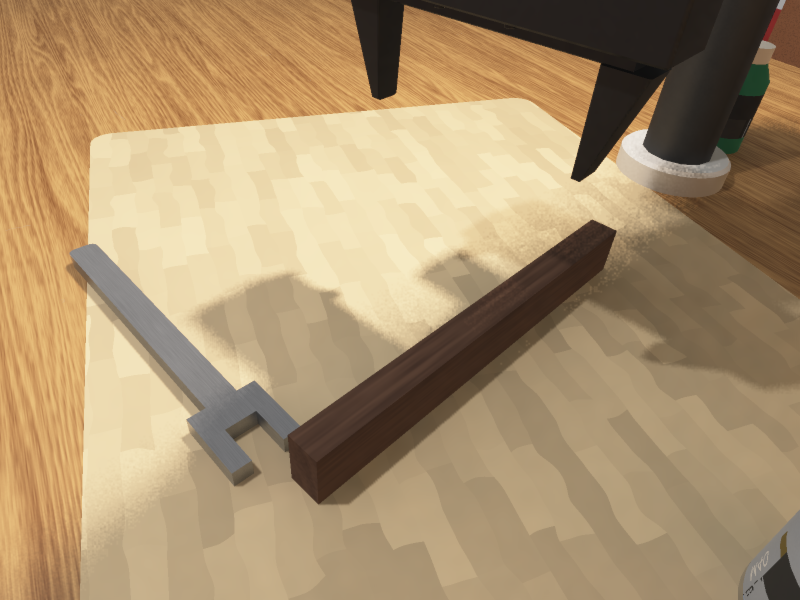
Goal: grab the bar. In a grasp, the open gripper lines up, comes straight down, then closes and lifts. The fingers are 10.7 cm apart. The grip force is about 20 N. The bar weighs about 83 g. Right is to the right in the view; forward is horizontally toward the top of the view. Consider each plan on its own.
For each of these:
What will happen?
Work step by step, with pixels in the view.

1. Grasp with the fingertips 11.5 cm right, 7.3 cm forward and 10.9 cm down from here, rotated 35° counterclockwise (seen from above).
Open fingertips: [528, 239] and [687, 257]
Their height above the table: 0.8 cm
Way in: clear.
The fingers overlap it by 2.2 cm from their tips.
They only catch its edge, so the first finger pushes it aside.
Answer: A finger catches its edge, and pushes it aside.

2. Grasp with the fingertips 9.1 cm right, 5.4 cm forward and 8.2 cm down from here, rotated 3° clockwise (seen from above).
Open fingertips: [521, 195] and [672, 268]
Their height above the table: 3.5 cm
Way in: clear.
Between the pads: nothing. They close 0.4 cm short of it.
Answer: The fingers miss it, and close on air.
